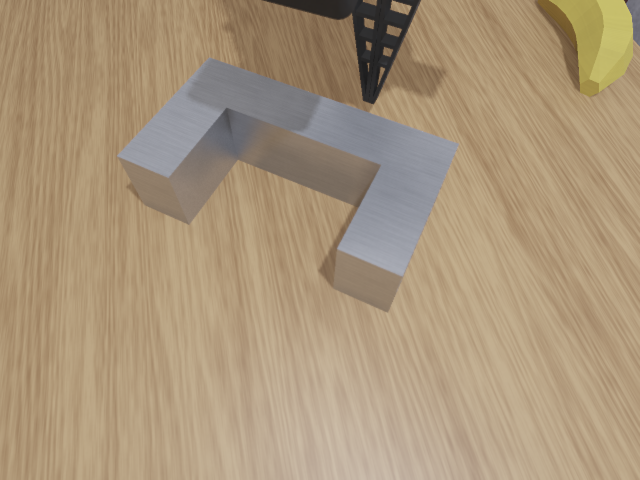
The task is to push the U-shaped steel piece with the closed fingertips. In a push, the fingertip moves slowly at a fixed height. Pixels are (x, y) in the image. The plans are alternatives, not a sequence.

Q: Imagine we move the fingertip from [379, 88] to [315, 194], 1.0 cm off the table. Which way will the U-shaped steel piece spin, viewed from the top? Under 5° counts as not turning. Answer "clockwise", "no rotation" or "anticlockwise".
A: clockwise

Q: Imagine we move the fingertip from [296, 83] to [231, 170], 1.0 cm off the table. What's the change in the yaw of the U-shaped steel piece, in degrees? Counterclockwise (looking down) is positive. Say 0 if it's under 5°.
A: 28

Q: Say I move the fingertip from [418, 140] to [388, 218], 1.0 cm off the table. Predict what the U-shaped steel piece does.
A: It slides, and turns clockwise by about 25° (seen from above).

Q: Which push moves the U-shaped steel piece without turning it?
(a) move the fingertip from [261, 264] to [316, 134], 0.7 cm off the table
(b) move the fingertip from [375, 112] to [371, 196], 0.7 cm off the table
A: (a)

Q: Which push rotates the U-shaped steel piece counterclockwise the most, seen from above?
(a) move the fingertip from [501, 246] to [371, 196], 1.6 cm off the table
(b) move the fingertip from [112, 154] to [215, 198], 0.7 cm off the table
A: (b)
